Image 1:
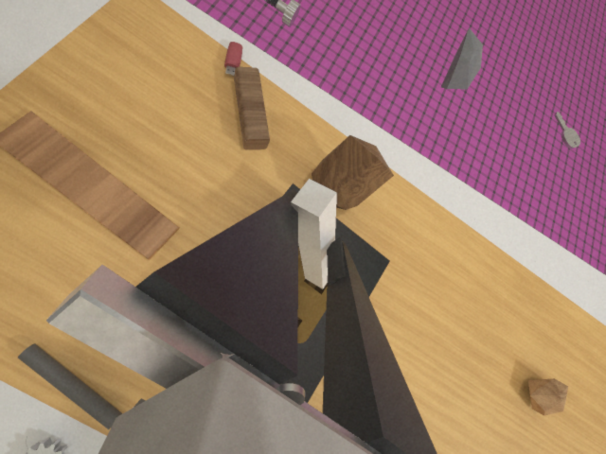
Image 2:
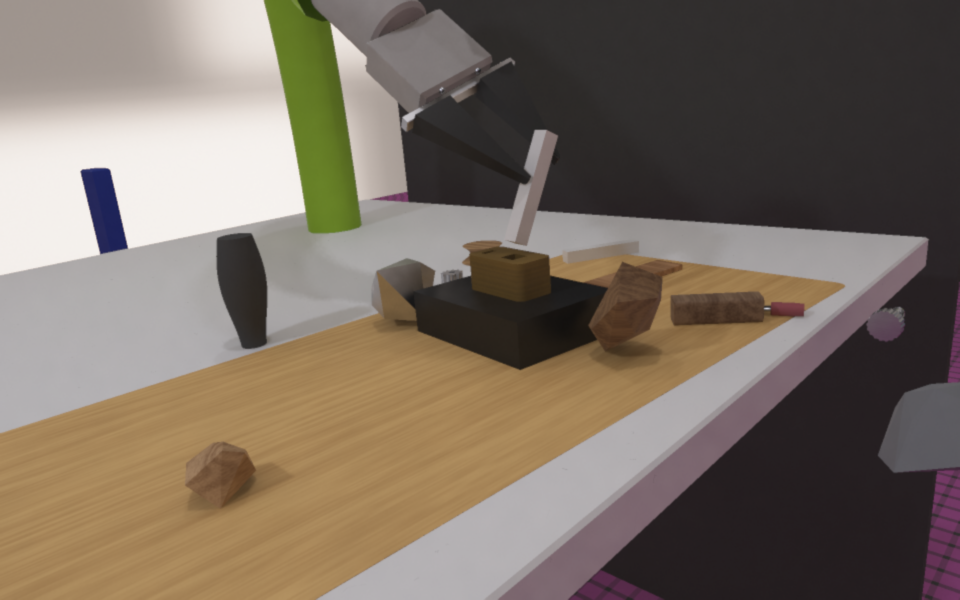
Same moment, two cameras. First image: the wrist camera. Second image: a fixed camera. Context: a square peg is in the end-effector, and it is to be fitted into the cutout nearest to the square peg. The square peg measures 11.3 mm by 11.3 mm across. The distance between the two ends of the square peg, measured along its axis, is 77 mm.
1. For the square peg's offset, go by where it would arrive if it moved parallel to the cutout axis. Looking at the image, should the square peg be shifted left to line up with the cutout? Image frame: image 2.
Yes
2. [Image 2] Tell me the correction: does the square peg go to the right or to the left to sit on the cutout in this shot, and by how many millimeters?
To the left, 1.8 millimeters
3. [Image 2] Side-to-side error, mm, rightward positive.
1.8 mm
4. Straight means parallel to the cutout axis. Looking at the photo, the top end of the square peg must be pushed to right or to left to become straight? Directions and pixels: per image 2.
left
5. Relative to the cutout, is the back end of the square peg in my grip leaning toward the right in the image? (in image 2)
Yes
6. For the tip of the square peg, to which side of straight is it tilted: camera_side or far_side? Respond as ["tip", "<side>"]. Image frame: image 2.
["tip", "camera_side"]
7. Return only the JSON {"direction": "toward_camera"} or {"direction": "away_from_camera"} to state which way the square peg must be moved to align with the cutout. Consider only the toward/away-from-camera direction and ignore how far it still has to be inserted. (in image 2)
{"direction": "toward_camera"}
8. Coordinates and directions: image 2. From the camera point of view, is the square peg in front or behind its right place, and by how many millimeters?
Behind, 2.4 mm
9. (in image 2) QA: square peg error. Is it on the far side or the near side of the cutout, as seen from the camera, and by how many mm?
Far side, 2.4 mm
